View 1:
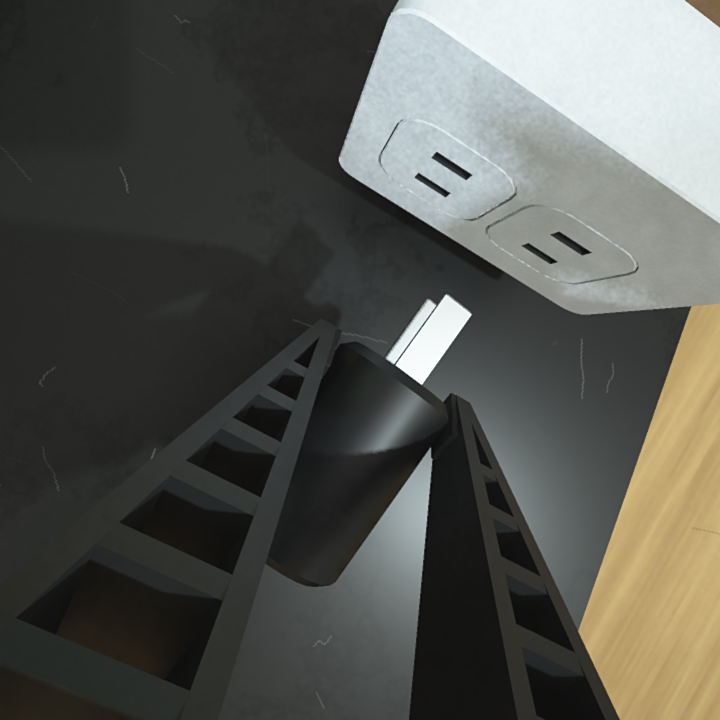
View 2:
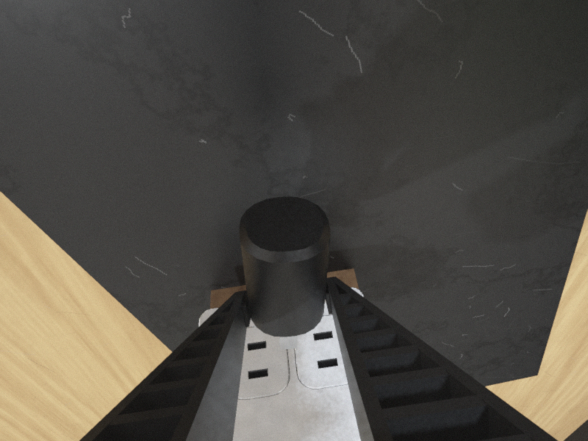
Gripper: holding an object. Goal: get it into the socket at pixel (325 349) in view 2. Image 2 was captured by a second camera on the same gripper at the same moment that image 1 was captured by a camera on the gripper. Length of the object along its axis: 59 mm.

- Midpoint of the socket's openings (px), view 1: (441, 176)
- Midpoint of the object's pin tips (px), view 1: (448, 305)
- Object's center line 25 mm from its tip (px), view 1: (376, 405)
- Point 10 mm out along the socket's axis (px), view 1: (418, 218)
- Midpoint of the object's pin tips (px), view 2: (287, 332)
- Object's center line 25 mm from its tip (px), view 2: (286, 293)
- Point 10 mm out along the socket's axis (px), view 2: (323, 337)
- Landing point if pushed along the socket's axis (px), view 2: (294, 360)
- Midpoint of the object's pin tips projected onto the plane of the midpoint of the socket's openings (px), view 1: (501, 207)
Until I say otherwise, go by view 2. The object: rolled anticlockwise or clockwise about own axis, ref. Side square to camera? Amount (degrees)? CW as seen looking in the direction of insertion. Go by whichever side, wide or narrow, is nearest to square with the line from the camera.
4 degrees anticlockwise
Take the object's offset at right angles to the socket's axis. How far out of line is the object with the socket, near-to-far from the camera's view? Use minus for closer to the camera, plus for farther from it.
-2.0 mm
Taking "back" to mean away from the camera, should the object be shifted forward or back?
back
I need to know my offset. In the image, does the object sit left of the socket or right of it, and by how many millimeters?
Left of it, 13.7 mm
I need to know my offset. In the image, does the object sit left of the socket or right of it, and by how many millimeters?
Left of it, 13.7 mm
